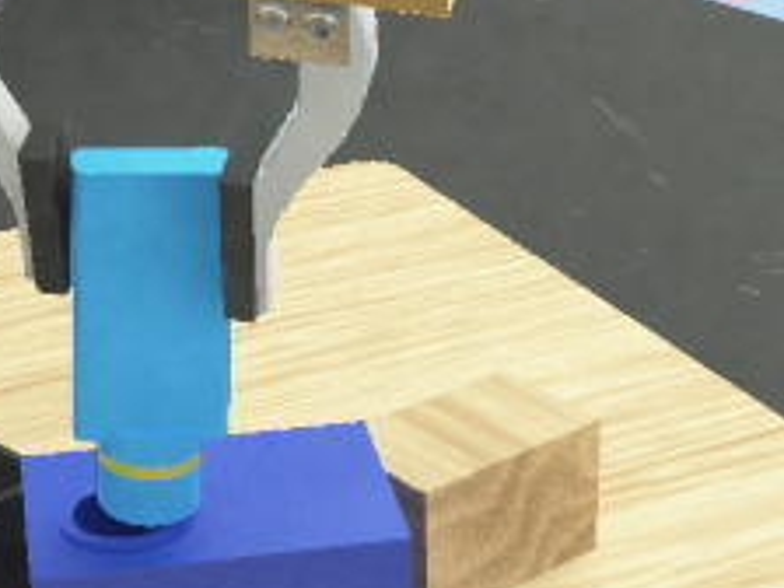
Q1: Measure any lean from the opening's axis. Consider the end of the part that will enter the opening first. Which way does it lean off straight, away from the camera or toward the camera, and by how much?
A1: Away from the camera, 4°
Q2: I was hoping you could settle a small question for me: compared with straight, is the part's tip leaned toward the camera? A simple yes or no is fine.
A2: No
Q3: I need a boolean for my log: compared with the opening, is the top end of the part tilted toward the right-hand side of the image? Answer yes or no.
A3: yes
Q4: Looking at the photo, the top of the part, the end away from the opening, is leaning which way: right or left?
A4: right
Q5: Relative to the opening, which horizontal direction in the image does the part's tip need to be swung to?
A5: Right
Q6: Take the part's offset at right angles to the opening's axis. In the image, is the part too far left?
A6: No
